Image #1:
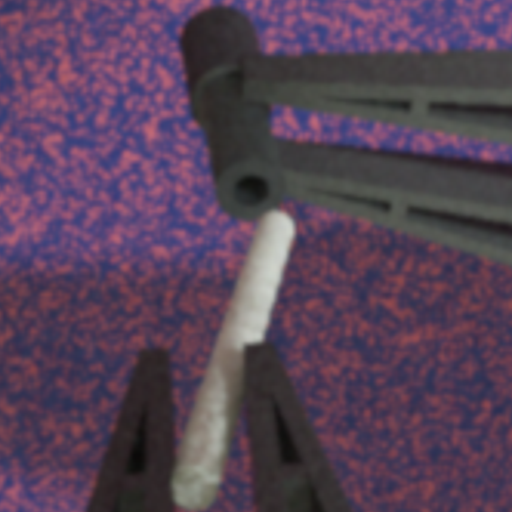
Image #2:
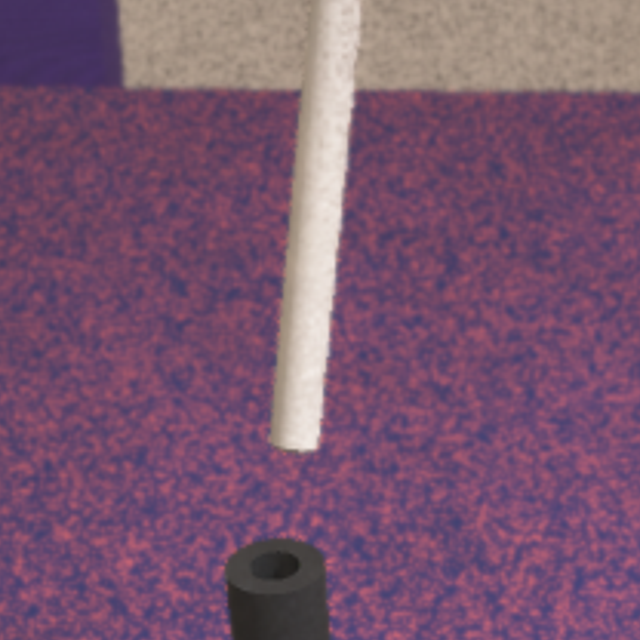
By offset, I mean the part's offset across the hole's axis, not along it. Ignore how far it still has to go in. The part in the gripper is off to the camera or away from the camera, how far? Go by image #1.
To the camera, 2.1 mm.
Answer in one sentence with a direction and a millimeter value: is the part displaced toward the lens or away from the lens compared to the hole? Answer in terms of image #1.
It is displaced 2.1 mm toward the lens.
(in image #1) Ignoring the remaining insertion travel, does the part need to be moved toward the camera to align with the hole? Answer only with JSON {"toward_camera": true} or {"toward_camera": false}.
{"toward_camera": false}
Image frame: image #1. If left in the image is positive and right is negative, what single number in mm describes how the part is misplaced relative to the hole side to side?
-2.2 mm
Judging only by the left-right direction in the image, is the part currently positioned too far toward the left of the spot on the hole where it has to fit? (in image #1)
No
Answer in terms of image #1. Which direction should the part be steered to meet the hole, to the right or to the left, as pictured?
It should be steered to the left.
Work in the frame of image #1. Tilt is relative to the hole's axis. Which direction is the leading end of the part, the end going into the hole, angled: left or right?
right
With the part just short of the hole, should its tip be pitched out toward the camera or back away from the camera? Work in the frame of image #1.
Out toward the camera
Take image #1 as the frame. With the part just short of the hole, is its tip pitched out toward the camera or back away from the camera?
Back away from the camera
